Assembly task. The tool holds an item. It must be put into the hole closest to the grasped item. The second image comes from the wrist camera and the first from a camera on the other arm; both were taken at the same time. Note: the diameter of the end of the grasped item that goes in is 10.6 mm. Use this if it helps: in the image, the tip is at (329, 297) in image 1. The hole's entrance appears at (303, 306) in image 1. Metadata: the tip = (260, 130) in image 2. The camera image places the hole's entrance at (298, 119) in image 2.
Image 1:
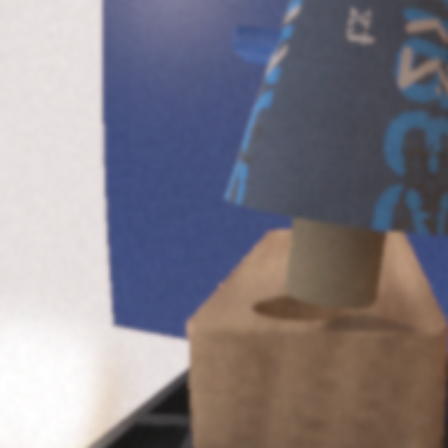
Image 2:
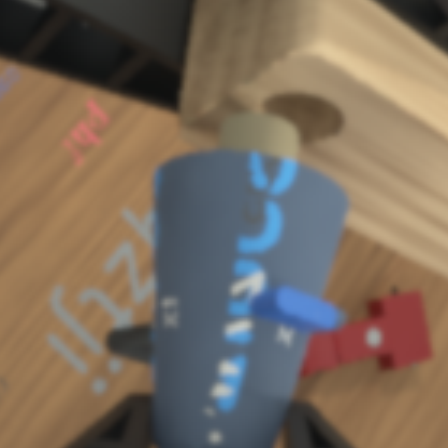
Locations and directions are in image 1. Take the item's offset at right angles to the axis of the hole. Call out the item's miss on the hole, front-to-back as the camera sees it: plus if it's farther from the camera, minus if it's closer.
-4.1 mm
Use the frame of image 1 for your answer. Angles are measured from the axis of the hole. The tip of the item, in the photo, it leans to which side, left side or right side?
left
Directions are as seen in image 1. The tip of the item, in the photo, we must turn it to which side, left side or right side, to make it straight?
right
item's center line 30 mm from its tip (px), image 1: (368, 31)
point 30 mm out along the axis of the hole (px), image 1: (304, 51)
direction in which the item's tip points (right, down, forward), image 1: [-0.14, 0.98, 0.12]
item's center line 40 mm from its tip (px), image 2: (215, 425)
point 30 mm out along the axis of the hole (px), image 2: (285, 324)
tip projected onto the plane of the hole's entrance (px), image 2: (261, 117)
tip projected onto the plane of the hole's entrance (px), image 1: (329, 315)
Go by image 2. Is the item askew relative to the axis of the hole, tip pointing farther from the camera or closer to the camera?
closer
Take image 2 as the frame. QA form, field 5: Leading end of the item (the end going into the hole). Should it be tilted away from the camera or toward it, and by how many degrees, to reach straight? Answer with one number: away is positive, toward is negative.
7°
